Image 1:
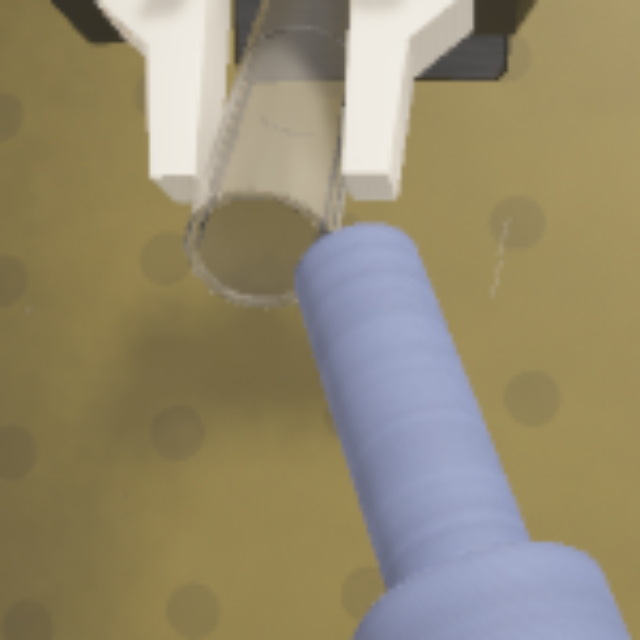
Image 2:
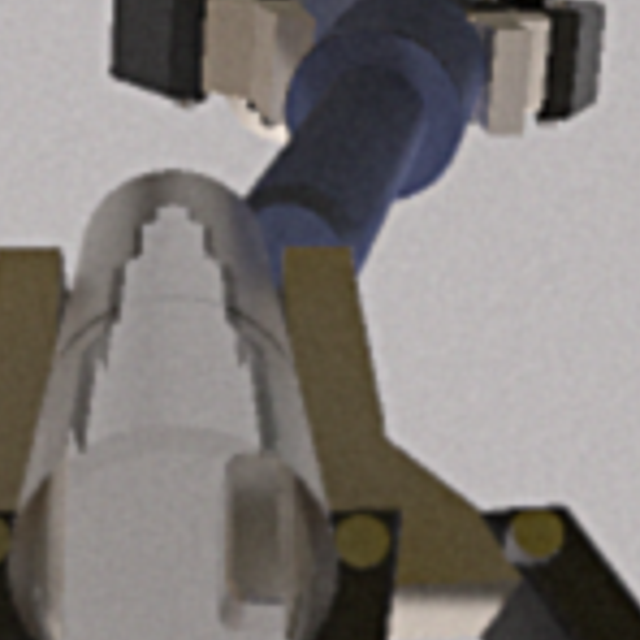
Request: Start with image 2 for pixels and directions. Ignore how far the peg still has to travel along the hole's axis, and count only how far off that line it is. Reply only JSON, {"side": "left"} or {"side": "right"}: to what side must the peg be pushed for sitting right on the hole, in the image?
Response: {"side": "left"}
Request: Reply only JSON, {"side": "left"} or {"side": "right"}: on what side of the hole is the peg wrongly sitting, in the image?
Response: {"side": "right"}
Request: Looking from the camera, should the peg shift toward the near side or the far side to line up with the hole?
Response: Near side
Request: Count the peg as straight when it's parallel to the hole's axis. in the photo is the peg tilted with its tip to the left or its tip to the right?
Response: left
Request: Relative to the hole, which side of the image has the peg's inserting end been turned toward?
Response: Left
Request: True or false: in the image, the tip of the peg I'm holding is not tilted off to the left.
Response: False
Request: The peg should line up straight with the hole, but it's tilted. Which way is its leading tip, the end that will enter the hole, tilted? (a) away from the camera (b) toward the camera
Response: a
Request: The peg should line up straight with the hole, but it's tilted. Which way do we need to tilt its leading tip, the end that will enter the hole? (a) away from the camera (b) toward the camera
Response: b
